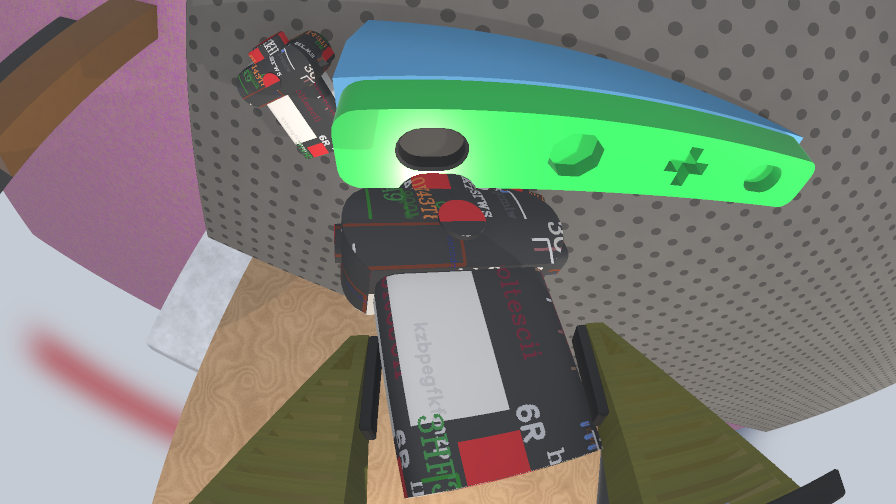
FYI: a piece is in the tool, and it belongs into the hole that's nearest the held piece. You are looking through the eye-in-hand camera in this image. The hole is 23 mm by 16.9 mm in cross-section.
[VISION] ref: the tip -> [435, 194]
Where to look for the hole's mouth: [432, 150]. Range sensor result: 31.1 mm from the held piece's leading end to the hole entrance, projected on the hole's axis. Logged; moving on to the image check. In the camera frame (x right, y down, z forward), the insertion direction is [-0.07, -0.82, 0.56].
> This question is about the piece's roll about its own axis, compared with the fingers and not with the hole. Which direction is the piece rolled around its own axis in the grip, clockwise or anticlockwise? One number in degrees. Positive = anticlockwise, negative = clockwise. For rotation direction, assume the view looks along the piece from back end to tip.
-16

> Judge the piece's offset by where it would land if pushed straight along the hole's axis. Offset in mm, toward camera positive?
10.3 mm

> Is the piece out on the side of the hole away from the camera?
No

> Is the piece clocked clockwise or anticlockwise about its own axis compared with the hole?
Clockwise

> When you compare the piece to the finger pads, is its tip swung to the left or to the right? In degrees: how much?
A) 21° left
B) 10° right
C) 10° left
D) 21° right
C

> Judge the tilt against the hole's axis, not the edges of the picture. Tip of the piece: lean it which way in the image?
Right

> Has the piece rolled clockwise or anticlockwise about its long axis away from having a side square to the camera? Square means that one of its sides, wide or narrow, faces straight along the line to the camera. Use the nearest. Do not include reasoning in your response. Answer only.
Clockwise

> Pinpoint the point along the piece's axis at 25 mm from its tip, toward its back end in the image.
[455, 273]

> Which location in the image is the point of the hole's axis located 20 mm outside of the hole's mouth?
[434, 192]

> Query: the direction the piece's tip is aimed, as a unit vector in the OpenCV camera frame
[-0.21, -0.81, 0.54]

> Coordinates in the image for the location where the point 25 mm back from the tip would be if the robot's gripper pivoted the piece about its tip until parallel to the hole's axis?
[439, 274]

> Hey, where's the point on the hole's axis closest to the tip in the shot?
[435, 220]

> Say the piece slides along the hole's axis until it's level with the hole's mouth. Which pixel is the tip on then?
[431, 125]

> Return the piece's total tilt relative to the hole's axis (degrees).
8
